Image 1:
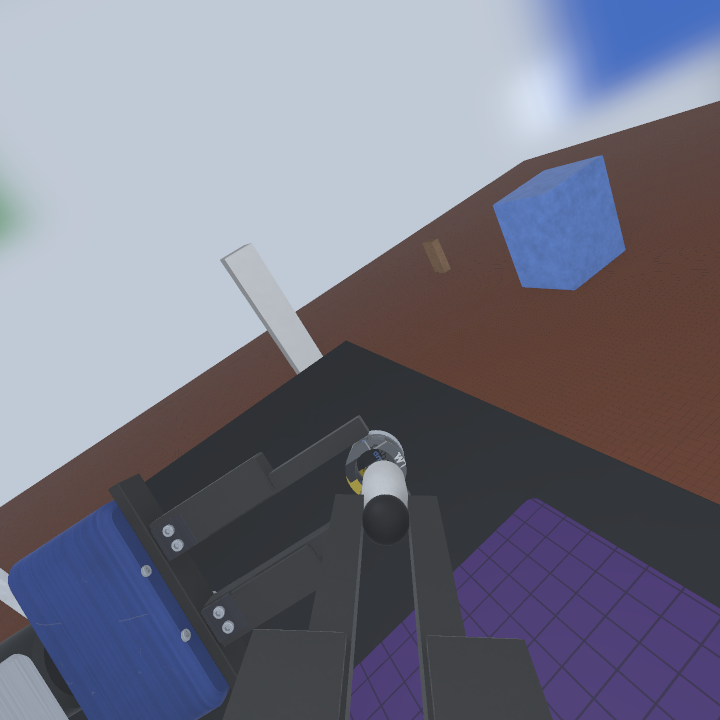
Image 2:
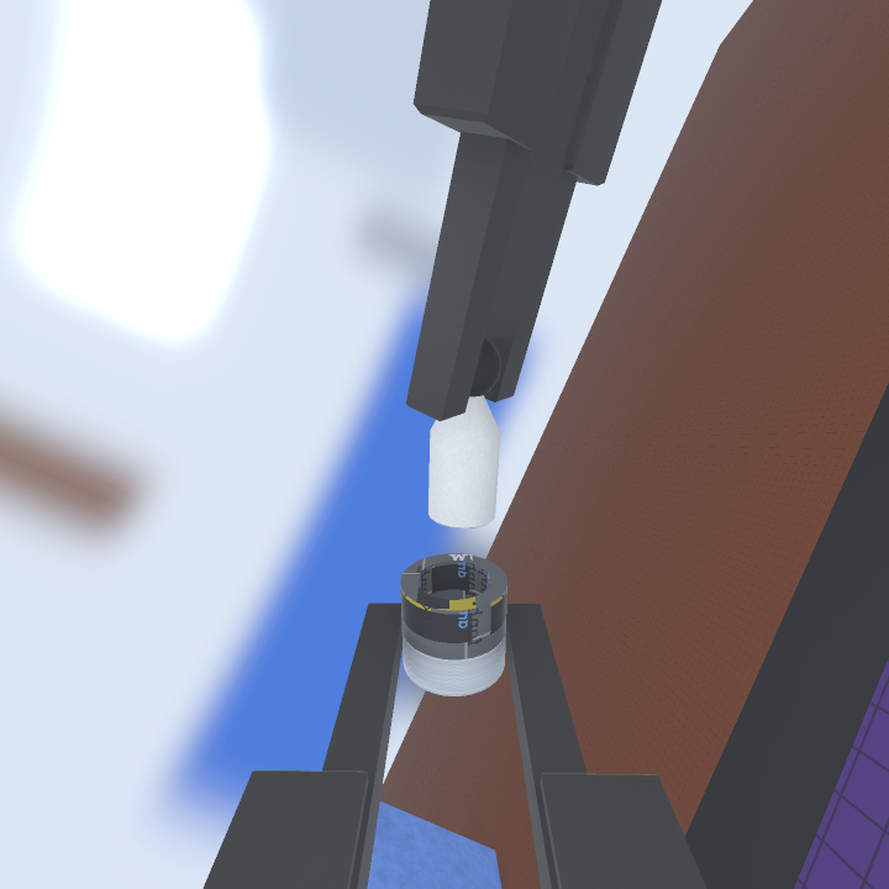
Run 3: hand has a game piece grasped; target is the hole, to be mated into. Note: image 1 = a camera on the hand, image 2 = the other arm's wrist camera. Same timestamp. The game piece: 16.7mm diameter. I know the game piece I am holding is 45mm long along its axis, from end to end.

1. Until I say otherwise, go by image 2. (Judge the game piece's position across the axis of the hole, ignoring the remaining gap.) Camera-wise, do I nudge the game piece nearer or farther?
nearer
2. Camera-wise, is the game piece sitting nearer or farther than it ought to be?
farther
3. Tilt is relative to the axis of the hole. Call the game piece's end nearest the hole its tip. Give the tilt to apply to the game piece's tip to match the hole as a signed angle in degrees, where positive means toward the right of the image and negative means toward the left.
+2.2°
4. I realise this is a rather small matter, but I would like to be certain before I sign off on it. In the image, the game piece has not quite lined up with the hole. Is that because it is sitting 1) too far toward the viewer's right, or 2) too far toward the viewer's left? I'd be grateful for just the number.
1
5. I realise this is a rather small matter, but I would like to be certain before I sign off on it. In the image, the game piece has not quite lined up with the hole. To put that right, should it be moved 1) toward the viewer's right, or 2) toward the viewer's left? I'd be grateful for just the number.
2
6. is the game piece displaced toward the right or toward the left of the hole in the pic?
toward the right
